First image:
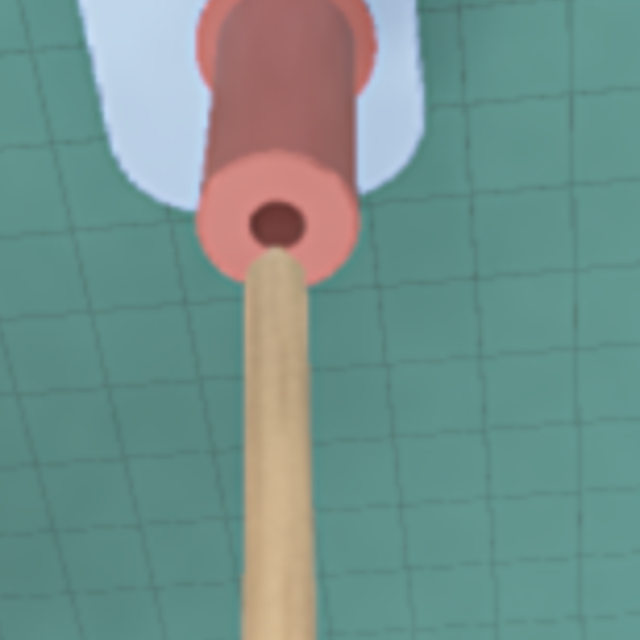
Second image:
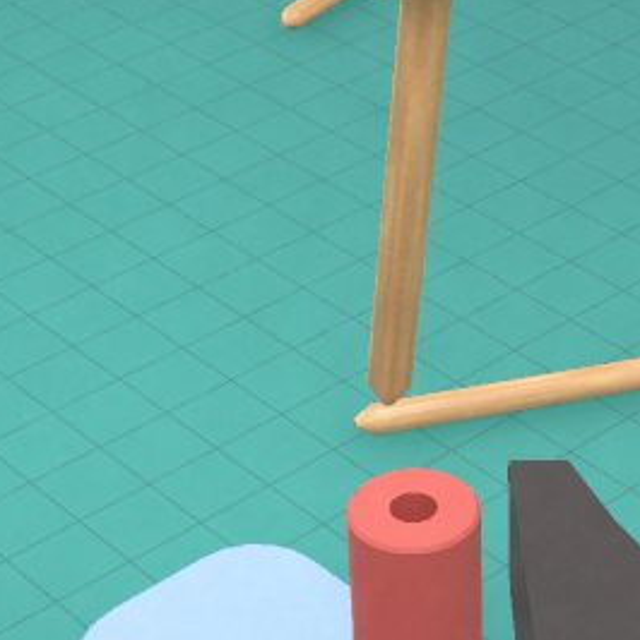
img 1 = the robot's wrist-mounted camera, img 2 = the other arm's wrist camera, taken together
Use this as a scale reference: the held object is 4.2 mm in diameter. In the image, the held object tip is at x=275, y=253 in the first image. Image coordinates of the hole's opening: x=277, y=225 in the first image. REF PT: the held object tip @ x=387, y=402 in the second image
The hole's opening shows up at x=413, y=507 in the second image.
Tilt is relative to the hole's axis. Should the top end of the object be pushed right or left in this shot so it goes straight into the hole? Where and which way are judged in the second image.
Left.
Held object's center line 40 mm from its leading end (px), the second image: x=422, y=41
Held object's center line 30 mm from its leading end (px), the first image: x=279, y=579
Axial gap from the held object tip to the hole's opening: 10 mm
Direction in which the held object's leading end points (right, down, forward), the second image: [-0.09, 0.80, 0.60]
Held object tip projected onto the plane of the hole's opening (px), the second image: x=391, y=486

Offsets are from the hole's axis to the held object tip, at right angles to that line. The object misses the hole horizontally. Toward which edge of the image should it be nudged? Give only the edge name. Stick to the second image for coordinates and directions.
right

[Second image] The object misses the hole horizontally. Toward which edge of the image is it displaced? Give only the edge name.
left

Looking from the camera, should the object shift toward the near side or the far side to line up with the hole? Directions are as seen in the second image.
Near side

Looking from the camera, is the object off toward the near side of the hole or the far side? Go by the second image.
Far side
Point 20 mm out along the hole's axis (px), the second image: x=407, y=332

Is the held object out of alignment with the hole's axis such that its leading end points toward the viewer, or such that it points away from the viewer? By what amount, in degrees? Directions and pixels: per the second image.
Away, 6°
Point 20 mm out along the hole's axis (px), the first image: x=270, y=379
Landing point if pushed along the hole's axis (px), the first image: x=279, y=182

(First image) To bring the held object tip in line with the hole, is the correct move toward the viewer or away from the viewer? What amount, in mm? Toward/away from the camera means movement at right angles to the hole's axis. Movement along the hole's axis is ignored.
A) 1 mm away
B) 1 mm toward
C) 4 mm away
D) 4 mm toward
C
